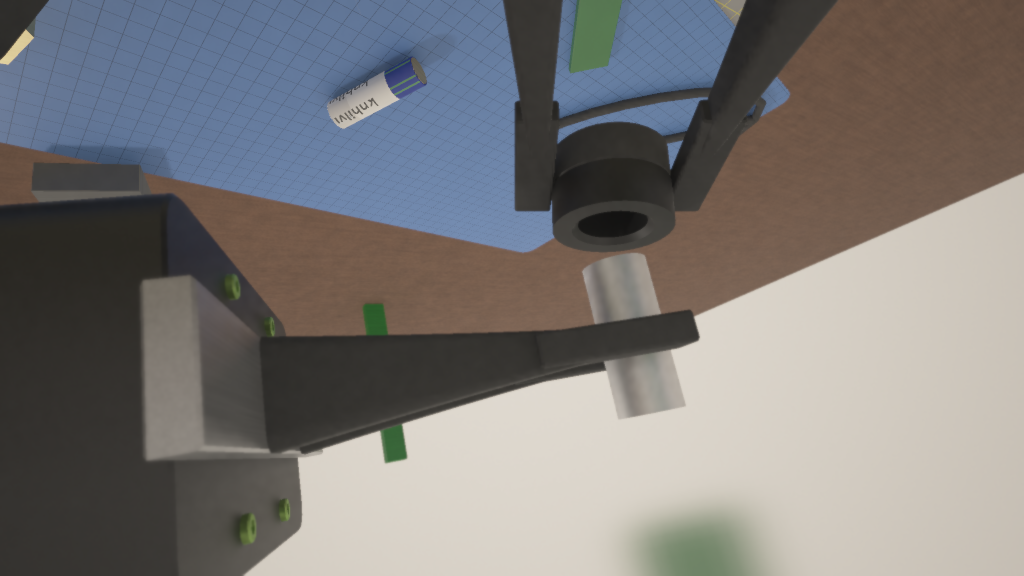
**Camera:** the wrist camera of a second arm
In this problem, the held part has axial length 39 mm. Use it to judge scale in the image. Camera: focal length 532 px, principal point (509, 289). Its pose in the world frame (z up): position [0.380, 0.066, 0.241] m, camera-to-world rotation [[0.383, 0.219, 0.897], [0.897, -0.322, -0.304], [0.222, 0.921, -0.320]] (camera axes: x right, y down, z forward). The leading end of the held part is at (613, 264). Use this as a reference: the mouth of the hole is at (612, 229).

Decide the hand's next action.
Tilt the held part's back end 10.2° left and 5.7° to the near side, pivoting on its tip. Shift the held part 5 mm to the far side. Then push it straight in.
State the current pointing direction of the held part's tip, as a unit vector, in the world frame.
[-0.05, 0.06, -1.00]
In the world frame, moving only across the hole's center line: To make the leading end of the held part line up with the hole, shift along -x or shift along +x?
+x
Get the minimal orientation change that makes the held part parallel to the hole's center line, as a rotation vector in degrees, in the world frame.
[9, -7, -1]
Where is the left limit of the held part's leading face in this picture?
(582, 272)
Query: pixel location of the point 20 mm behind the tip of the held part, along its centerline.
(632, 337)
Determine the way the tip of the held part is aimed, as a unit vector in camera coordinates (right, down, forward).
[-0.19, -0.95, 0.25]
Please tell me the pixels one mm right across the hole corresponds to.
3.6
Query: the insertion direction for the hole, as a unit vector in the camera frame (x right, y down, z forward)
[0.00, -0.95, 0.31]
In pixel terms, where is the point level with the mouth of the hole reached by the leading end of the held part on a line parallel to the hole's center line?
(610, 222)
